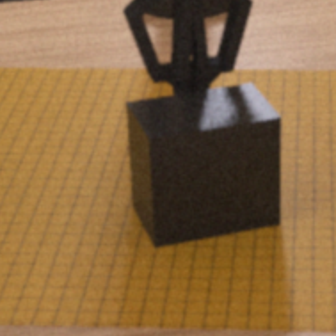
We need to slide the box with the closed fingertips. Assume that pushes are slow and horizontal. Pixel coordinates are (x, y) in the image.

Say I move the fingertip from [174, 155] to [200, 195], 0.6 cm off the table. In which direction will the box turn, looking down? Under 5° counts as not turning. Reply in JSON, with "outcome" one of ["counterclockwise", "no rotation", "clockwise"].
{"outcome": "no rotation"}
